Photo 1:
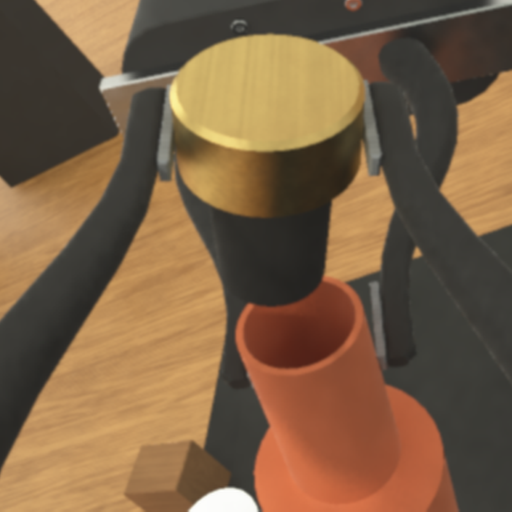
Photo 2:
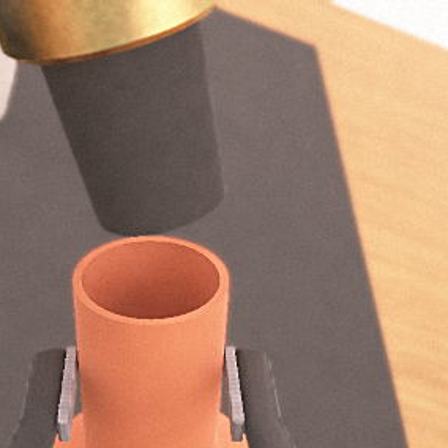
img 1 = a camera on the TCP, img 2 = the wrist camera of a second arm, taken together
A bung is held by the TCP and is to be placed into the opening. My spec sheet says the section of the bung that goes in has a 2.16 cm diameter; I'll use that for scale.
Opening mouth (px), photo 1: [298, 322]
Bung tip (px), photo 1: [272, 265]
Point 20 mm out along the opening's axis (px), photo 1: [272, 246]
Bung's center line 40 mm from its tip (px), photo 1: [267, 89]
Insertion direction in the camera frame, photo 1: [0.25, 0.81, 0.53]
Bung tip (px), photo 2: [161, 202]
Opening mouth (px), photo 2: [150, 277]
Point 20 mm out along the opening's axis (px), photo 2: [150, 163]
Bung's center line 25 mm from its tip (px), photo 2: [116, 32]
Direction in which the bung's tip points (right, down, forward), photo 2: [0.24, 0.78, 0.58]
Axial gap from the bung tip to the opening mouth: 14 mm
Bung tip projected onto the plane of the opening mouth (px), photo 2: [160, 282]
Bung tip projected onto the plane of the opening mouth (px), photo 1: [291, 318]
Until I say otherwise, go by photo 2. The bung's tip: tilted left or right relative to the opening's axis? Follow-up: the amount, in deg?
Right, 14 deg
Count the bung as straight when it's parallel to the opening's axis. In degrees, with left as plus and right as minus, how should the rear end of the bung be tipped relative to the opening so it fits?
-14°
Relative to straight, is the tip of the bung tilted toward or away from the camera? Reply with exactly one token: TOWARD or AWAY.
TOWARD
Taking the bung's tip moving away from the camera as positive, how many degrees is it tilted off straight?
-4°
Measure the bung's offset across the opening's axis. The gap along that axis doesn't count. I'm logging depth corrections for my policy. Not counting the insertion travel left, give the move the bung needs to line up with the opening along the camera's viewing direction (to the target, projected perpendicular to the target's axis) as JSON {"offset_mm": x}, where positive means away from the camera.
{"offset_mm": 1}
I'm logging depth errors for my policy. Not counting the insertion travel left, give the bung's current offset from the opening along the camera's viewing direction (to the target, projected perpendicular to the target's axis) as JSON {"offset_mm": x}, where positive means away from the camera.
{"offset_mm": -1}
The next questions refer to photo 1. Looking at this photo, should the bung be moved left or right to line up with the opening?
It should be moved right.
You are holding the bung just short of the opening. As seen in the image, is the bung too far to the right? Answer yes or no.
No
